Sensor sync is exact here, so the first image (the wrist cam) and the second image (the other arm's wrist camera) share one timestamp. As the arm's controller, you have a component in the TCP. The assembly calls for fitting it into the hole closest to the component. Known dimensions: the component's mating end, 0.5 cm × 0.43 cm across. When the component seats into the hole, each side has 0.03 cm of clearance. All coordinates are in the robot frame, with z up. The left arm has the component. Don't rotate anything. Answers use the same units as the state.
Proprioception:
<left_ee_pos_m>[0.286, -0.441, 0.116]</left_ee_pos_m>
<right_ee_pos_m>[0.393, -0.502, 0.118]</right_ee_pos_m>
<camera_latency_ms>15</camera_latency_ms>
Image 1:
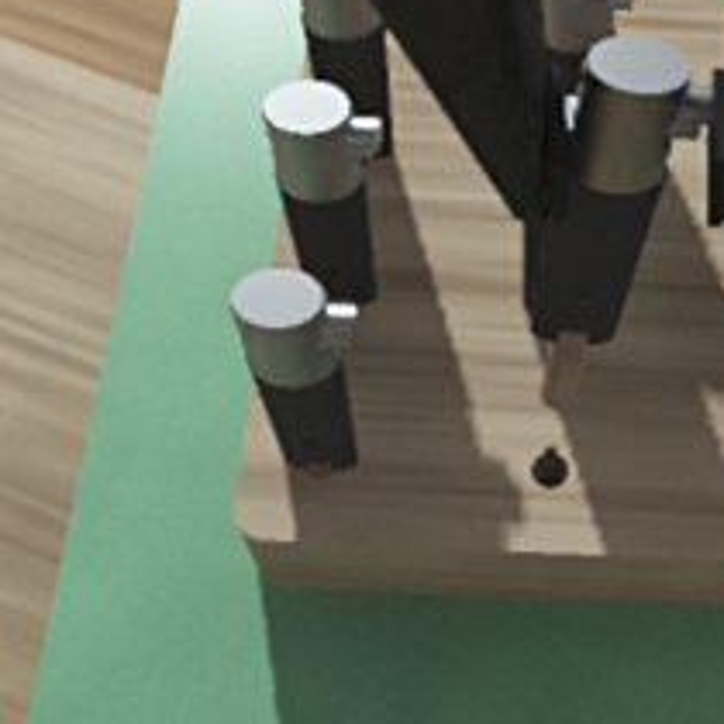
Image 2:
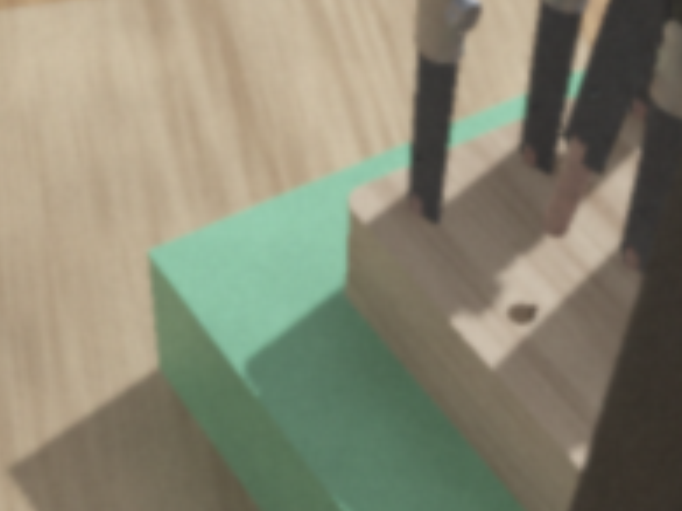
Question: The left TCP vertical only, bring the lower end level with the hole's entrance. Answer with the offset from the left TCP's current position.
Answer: [0.000, 0.000, -0.017]
